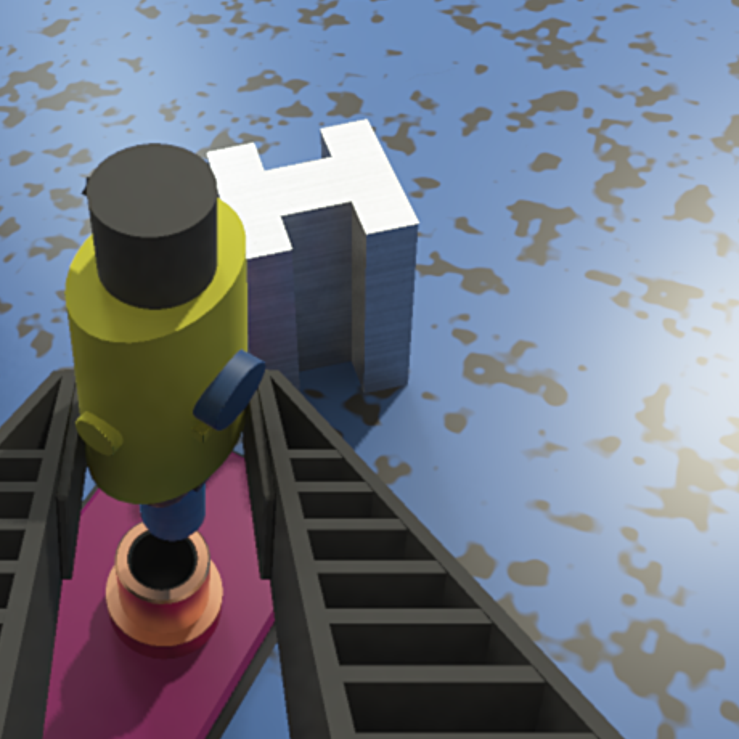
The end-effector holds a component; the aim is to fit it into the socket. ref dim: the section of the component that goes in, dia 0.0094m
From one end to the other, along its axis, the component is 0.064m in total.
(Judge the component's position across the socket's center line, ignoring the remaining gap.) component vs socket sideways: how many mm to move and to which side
1.8 mm, left
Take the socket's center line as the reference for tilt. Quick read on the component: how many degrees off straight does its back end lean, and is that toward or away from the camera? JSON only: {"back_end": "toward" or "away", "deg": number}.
{"back_end": "toward", "deg": 1.8}
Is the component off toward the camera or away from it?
away
